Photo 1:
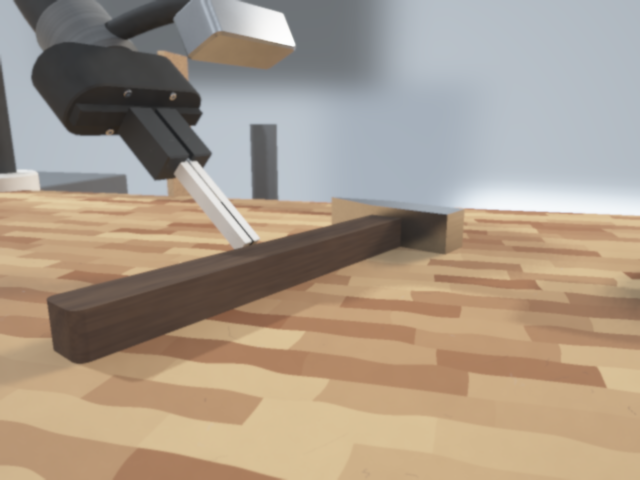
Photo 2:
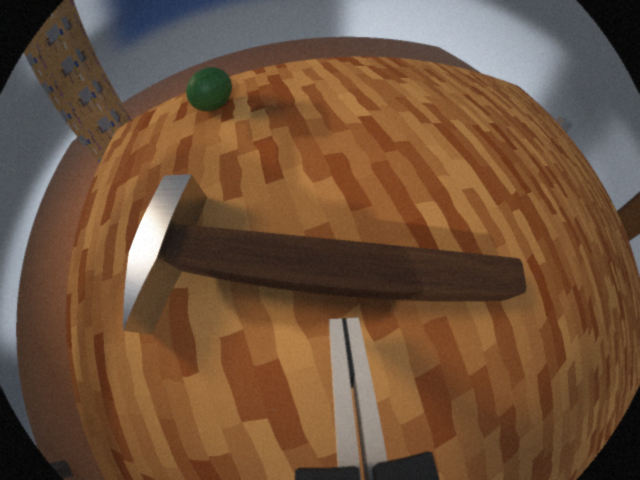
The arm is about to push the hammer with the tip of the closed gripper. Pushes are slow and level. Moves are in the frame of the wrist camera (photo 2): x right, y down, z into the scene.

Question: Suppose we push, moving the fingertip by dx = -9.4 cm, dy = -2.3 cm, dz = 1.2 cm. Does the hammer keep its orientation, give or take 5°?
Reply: Yes.

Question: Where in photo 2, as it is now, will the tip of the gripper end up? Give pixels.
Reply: [175, 267]
